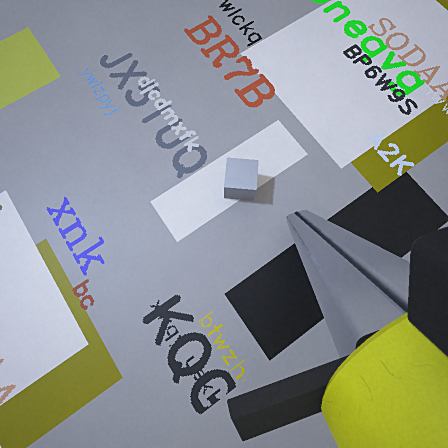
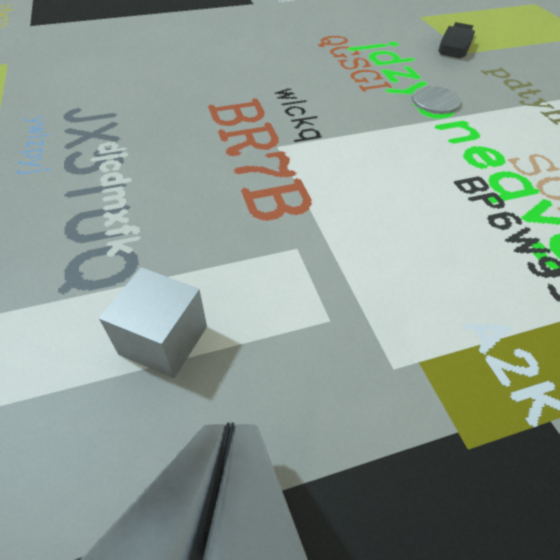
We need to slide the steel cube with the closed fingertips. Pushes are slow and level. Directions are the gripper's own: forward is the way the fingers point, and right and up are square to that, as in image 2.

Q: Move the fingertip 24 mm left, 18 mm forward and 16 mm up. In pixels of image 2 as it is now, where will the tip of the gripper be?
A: (151, 346)

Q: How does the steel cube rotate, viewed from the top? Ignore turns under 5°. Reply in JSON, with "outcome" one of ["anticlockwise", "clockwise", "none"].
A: {"outcome": "clockwise"}

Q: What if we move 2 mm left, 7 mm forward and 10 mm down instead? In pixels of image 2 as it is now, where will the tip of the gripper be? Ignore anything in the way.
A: (227, 455)
